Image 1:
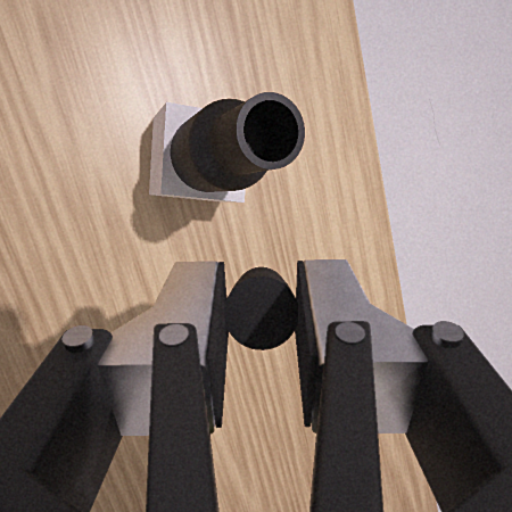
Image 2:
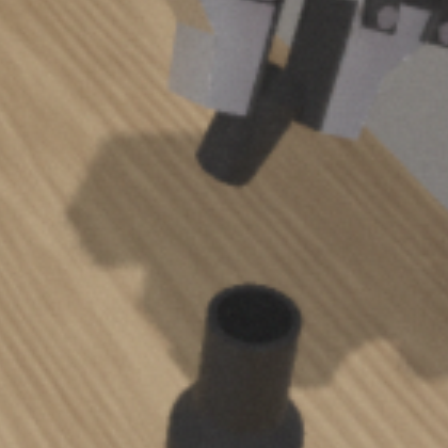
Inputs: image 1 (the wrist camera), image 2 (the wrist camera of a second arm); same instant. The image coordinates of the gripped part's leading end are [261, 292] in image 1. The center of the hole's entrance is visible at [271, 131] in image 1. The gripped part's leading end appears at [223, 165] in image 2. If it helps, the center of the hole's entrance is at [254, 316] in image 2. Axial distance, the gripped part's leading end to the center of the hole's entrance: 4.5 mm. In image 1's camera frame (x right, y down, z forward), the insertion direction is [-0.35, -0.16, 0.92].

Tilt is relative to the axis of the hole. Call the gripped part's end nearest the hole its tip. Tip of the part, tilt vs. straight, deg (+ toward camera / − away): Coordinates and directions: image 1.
-21°

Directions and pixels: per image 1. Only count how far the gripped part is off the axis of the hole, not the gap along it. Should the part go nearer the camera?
No

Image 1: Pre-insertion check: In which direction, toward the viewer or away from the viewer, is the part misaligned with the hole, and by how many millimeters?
Toward the viewer, 1.2 mm
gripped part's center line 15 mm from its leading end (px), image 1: [261, 305]
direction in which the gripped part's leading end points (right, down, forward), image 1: [0.01, -0.15, 0.99]
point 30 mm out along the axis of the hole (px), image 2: [273, 200]
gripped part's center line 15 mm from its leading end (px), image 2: [256, 110]
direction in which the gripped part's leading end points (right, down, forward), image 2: [-0.37, 0.68, 0.63]
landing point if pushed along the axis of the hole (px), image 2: [221, 182]
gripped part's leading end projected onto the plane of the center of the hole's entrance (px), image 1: [254, 288]

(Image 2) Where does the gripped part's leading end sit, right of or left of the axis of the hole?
left

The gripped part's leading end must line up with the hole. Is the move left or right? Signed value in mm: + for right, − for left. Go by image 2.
10.4
